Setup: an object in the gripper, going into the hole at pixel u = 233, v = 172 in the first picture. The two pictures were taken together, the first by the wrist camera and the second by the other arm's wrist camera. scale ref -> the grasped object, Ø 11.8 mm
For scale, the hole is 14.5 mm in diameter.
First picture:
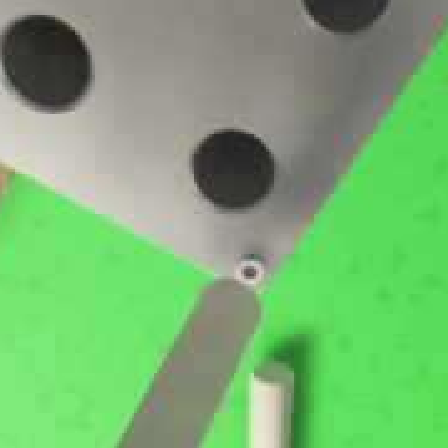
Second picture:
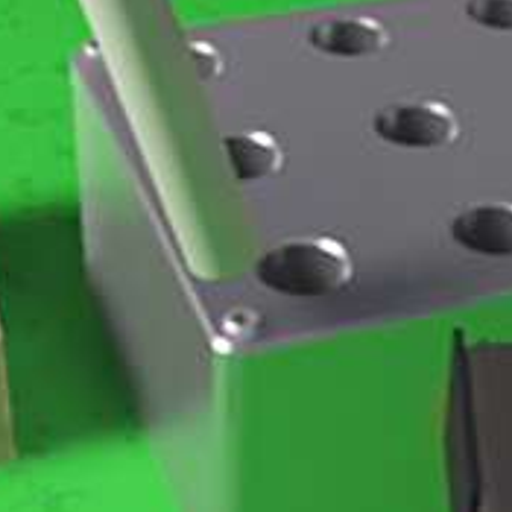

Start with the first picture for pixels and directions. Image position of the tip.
(233,302)
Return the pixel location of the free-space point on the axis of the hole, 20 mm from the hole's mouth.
(229,226)
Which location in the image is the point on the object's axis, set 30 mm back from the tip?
(173,418)
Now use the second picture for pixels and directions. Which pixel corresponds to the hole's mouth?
(303,265)
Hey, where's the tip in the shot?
(227,259)
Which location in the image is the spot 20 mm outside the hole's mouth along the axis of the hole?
(305,164)
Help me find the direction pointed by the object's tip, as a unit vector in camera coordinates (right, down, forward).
[0.29, 0.80, 0.52]
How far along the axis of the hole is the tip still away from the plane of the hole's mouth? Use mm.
11.8 mm
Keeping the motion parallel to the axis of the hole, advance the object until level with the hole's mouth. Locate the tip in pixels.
(227,319)
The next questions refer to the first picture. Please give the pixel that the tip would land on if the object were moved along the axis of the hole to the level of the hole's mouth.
(235,268)
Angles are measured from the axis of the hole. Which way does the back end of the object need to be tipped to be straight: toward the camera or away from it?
The back end needs to be tipped toward the camera.
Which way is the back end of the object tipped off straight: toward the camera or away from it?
The back end is tipped away from the camera.
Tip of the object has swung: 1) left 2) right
2
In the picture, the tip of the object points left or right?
right
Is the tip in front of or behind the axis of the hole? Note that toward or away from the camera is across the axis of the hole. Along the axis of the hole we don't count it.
behind
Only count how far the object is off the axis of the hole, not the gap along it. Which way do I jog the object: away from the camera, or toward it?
toward
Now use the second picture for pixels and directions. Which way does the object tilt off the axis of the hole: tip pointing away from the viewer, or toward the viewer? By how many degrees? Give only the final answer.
toward, 4.8°
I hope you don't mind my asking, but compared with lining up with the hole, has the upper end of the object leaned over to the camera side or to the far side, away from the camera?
Far side
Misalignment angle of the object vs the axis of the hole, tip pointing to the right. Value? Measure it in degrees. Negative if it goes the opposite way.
18.2
